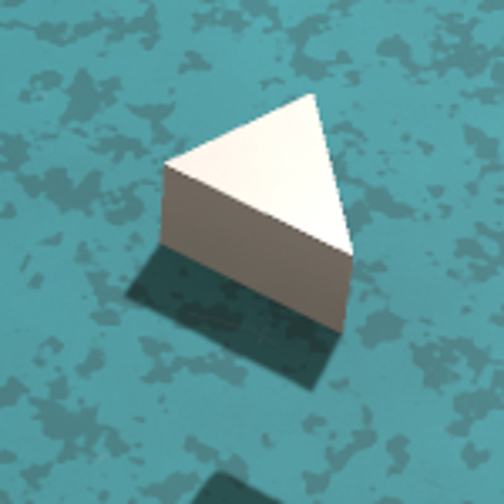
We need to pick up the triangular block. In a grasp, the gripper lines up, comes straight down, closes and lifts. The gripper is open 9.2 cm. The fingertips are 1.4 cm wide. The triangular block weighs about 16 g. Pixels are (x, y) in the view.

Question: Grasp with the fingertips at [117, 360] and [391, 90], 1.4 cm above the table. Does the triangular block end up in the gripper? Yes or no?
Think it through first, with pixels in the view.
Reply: Way in: clear.
The fingers overlap it by 1.1 cm from their tips.
Width at the pads: 2.8 cm
Once gripped, the pads press on it about 25° from head-on.
Weight: about 16 g
Center of mass: [272, 209], 0.3 cm horizontally from the middle of where it's gripped
The pads can hold that.
Answer: Yes
